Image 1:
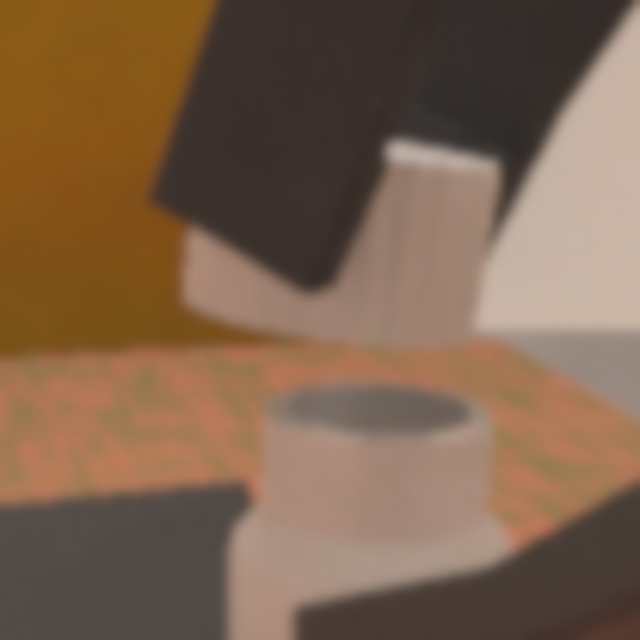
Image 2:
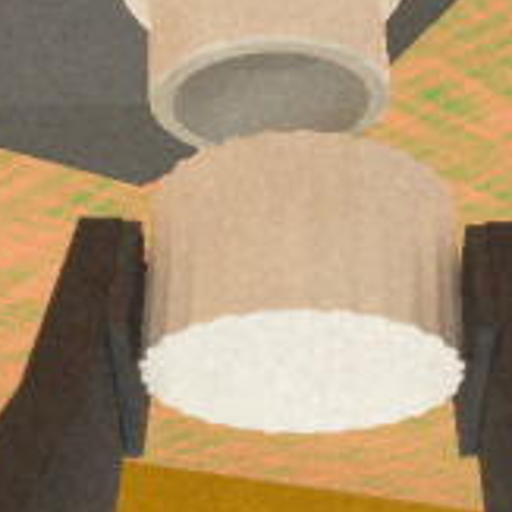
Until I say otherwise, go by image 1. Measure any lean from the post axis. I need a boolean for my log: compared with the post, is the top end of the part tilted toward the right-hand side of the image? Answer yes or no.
yes

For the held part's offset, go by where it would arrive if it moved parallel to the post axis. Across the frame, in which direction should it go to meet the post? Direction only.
right

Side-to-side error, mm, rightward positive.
-5.6 mm
